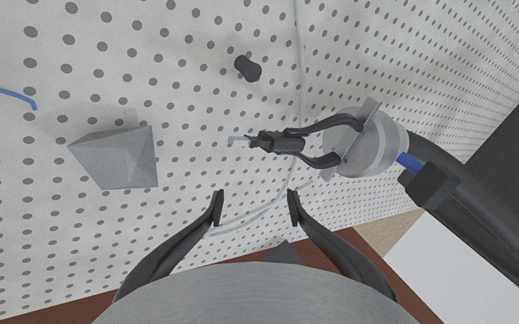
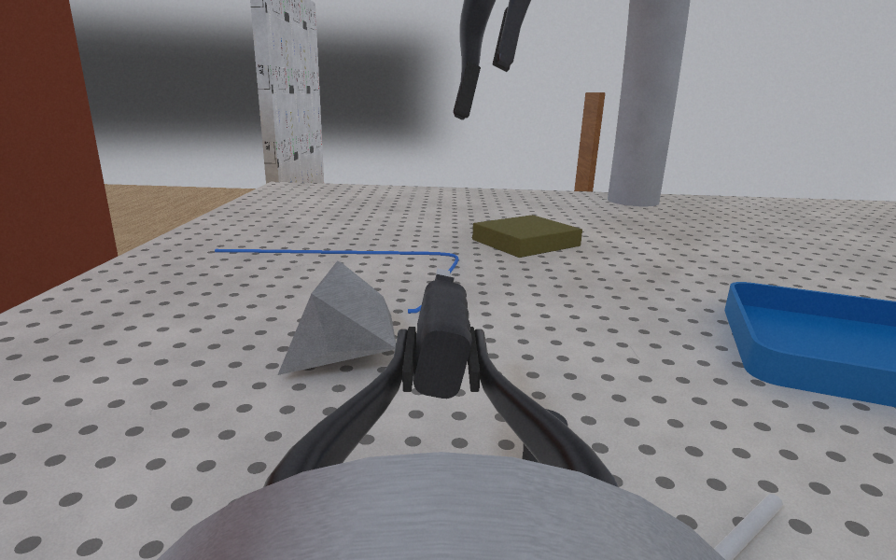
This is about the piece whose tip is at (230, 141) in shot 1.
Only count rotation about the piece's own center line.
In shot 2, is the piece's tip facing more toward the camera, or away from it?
Away
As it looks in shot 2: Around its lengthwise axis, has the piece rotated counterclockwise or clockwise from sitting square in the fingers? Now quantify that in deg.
Clockwise, 12°
